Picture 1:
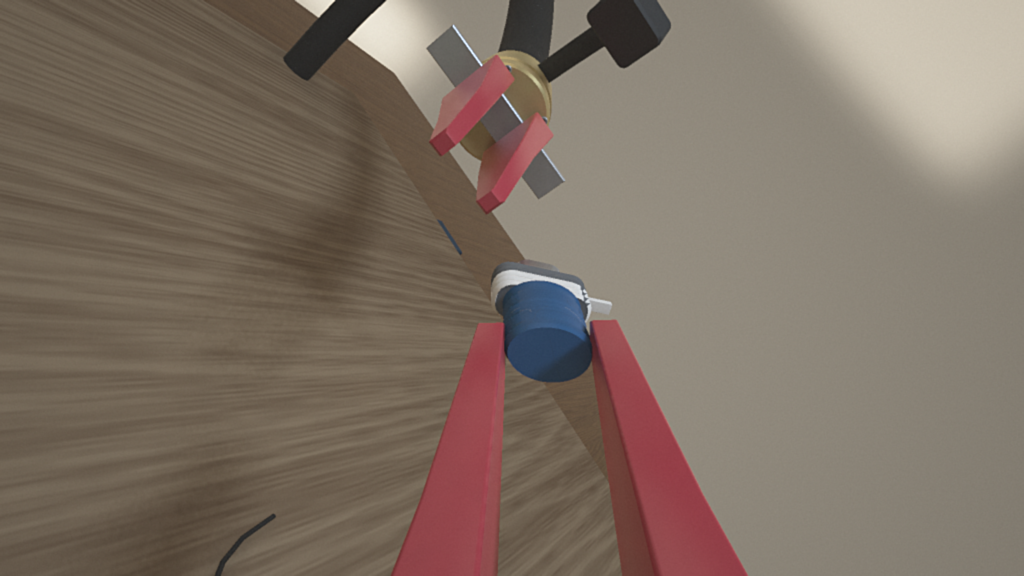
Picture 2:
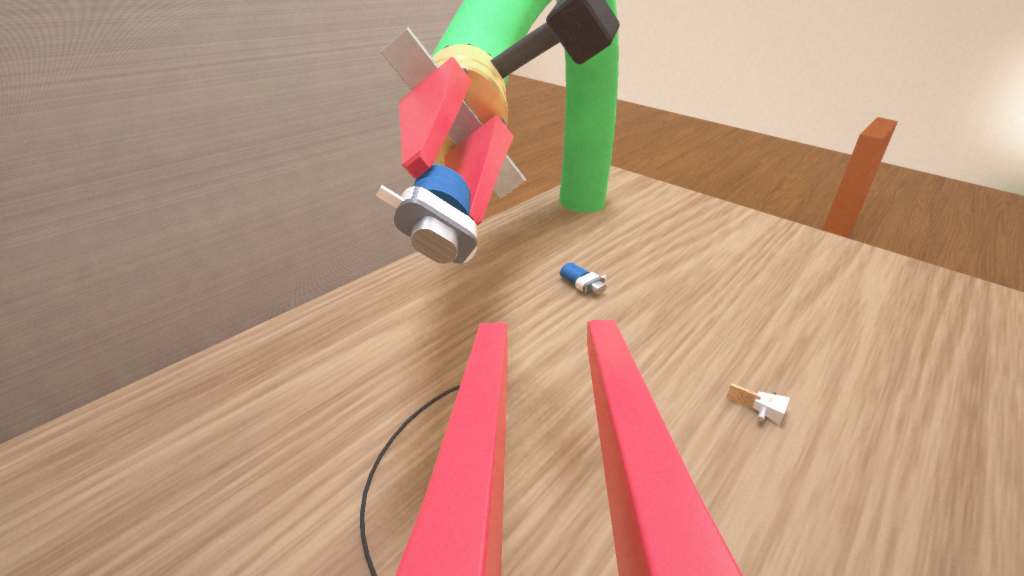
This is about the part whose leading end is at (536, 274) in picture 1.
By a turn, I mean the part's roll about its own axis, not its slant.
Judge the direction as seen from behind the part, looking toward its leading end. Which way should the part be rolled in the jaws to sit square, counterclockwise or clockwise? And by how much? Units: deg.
Counterclockwise, 16.3 degrees
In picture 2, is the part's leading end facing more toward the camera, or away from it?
Toward
